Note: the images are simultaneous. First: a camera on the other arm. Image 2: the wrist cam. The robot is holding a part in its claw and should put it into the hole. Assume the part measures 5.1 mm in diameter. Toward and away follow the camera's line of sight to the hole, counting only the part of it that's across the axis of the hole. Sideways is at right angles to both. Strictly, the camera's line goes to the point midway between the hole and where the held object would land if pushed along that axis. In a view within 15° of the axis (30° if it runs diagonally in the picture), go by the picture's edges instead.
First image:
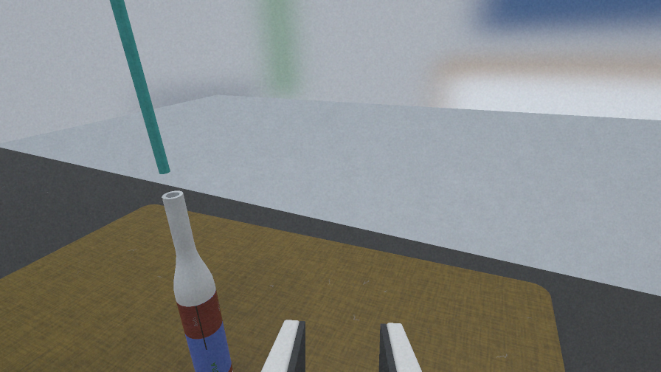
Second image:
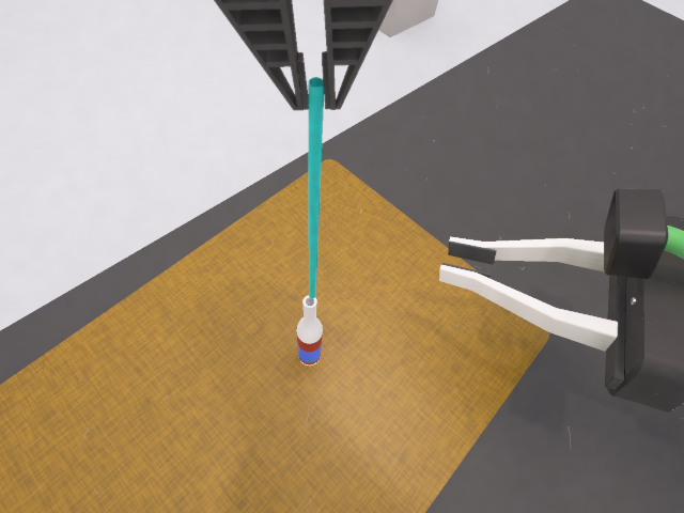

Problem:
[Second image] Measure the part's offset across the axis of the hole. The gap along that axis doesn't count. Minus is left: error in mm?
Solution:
1.6 mm

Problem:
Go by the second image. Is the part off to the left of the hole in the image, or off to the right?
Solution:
It's off to the right.

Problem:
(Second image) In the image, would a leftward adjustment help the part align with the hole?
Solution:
Yes

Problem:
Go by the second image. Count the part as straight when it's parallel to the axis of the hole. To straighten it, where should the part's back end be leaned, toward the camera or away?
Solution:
It should be leaned away from the camera.

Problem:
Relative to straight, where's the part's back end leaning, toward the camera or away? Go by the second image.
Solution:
It's leaning toward the camera.

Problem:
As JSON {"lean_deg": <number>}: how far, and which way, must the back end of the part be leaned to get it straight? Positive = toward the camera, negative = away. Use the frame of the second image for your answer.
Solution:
{"lean_deg": -1.8}

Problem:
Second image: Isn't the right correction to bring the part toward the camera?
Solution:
No
